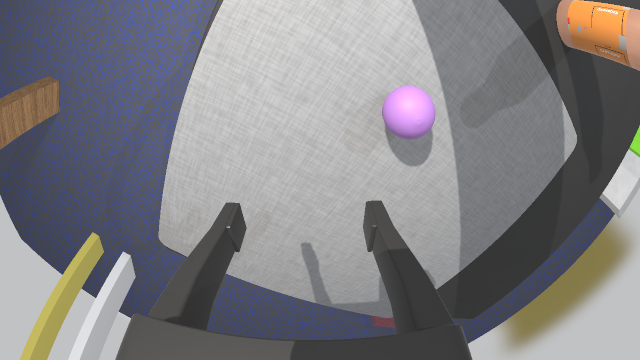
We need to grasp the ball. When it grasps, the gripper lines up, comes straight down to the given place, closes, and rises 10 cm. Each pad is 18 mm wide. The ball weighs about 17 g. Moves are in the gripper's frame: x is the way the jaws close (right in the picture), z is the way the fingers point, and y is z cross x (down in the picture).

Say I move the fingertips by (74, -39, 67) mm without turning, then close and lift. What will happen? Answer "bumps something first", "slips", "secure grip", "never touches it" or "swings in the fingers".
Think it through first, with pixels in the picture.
Open fingertips: (366, 105) and (448, 110)
Their height above the table: 14 mm
Way in: clear.
The fingers overlap it by 24 mm from their tips.
Width at the pads: 37 mm
Once gripped, the pads press on it head-on.
Weight: about 17 g
Center of mass: (408, 112), 3 mm horizontally from the middle of where it's gripped
The pads can hold that.
Answer: secure grip
